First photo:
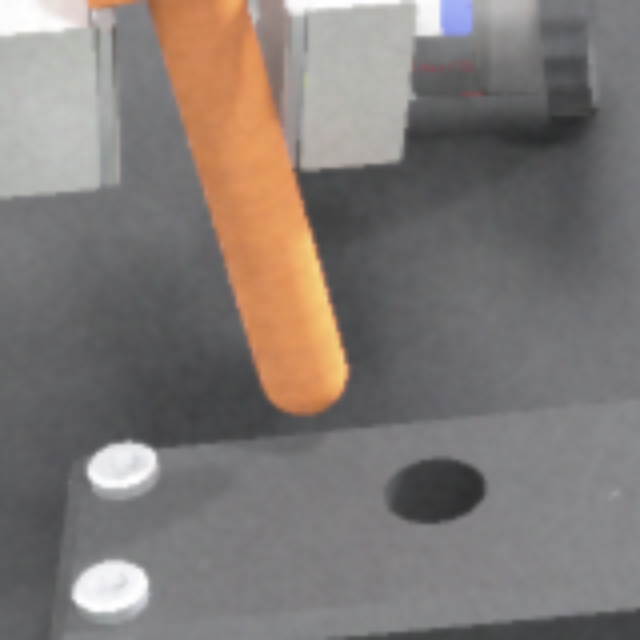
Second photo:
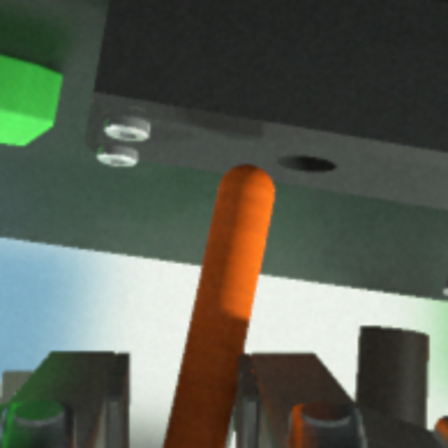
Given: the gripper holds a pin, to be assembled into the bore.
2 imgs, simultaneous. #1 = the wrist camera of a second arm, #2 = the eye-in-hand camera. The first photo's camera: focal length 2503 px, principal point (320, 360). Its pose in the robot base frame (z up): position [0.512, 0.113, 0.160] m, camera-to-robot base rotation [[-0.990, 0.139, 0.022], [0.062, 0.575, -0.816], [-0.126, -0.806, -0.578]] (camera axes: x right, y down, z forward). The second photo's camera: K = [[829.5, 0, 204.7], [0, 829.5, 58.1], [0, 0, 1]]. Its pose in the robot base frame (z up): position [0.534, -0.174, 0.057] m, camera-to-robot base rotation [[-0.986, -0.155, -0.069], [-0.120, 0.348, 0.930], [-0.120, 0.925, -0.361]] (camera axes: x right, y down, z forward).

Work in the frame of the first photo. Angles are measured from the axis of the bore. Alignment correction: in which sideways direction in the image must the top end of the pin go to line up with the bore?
Right

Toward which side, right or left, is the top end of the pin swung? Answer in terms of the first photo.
left

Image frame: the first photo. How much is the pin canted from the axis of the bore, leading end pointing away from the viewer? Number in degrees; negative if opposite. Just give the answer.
+3

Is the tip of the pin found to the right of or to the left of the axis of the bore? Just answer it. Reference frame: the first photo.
left

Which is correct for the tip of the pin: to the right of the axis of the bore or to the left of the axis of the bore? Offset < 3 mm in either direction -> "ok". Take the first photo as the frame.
left

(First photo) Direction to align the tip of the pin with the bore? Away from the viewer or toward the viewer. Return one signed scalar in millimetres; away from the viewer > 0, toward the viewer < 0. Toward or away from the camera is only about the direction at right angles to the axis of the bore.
-9.7

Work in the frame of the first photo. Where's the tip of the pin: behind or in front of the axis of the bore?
behind

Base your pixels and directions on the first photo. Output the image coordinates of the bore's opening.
(434, 490)

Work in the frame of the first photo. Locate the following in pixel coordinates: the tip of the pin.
(312, 403)

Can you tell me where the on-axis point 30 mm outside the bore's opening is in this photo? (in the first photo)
(397, 196)

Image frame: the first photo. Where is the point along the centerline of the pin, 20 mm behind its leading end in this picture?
(260, 224)

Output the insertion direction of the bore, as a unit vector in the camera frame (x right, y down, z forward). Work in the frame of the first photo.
[0.13, 0.81, 0.58]

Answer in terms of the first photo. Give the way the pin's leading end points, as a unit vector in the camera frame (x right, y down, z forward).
[0.21, 0.76, 0.61]

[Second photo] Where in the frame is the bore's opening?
(306, 164)

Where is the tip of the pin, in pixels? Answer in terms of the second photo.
(251, 165)

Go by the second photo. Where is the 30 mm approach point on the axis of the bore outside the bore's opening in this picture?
(289, 378)

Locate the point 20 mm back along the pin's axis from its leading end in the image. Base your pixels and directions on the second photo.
(221, 316)

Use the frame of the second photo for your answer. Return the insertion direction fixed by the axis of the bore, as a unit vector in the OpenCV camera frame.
[0.12, -0.92, 0.36]

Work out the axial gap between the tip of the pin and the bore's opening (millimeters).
4.0

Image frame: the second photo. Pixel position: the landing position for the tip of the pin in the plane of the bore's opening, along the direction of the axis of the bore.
(254, 138)

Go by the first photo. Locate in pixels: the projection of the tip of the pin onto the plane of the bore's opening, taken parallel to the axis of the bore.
(317, 438)
